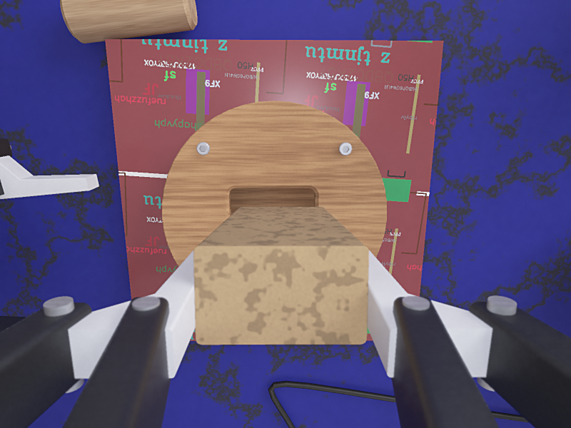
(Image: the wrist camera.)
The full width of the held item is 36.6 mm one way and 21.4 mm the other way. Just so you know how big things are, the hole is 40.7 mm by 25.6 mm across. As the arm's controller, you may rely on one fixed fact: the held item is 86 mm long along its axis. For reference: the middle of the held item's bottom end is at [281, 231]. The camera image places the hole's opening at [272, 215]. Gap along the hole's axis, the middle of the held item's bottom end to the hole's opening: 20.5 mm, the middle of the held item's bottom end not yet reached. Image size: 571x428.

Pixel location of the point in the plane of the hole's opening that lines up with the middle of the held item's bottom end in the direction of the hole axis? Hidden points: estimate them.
[281, 219]
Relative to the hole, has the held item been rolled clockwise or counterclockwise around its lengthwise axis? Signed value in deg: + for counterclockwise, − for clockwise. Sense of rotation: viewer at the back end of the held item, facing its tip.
0
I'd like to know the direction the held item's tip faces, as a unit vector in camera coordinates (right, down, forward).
[-0.01, -0.11, 0.99]
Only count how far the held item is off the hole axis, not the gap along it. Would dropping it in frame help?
No
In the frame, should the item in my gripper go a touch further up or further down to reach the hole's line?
up
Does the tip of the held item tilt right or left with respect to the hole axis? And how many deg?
0 degrees
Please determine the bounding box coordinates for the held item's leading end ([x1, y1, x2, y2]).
[238, 206, 324, 256]
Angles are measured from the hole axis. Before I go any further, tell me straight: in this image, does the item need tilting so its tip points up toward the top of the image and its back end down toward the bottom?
Yes
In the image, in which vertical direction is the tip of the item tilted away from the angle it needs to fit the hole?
Down
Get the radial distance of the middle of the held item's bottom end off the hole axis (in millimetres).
4.9 mm
